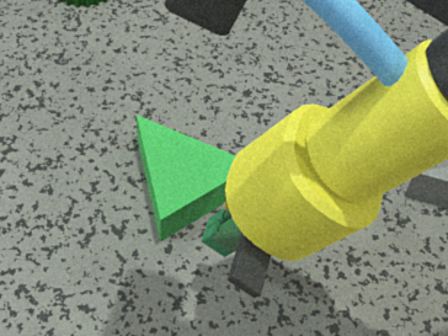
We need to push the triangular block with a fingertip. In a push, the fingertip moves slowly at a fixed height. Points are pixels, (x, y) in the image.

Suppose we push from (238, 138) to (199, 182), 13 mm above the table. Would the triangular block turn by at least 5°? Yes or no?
Yes
